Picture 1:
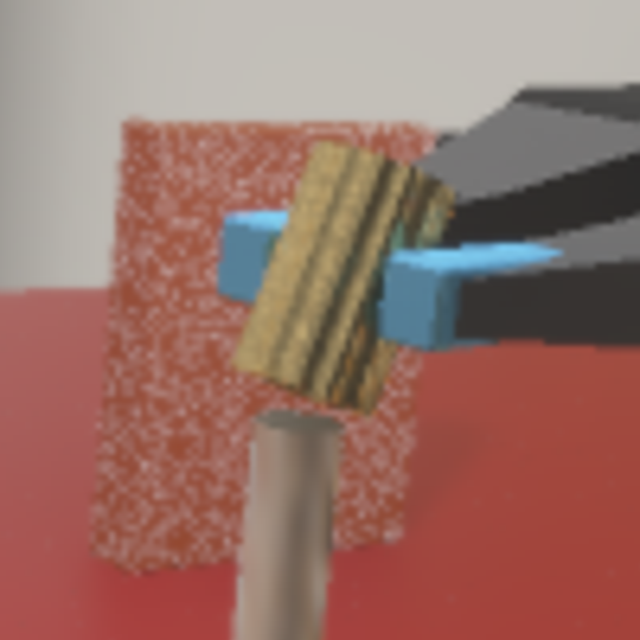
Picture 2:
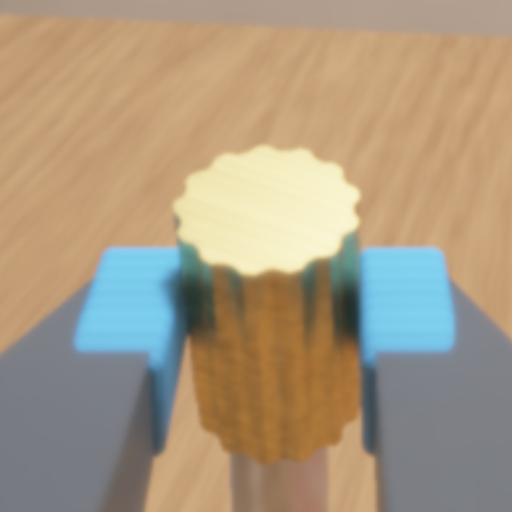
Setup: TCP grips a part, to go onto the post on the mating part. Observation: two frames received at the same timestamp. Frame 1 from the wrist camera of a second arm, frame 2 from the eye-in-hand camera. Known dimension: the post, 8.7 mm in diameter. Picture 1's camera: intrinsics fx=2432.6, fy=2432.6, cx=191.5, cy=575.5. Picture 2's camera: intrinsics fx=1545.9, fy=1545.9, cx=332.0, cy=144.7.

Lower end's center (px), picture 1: (301, 392)
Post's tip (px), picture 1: (299, 421)
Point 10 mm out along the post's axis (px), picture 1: (309, 318)
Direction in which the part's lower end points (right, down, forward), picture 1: [-0.35, 0.93, 0.03]
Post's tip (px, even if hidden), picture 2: (278, 426)
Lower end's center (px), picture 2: (278, 397)
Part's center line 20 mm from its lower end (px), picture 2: (268, 231)
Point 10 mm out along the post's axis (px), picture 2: (277, 322)
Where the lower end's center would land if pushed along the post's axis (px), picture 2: (278, 426)
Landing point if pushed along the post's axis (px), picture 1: (299, 421)

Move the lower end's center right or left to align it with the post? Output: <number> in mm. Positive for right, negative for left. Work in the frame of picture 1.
0

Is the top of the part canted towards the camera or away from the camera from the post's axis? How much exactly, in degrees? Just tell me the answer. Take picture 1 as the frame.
Away, 16°

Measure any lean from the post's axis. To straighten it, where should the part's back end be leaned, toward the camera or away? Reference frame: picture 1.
It should be leaned toward the camera.

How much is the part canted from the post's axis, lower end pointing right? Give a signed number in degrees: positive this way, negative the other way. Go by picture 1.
-15

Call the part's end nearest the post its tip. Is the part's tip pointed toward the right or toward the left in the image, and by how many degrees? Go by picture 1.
Toward the left, 15°

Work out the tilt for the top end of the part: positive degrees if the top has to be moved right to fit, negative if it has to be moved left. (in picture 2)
+2°

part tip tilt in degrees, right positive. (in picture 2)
2
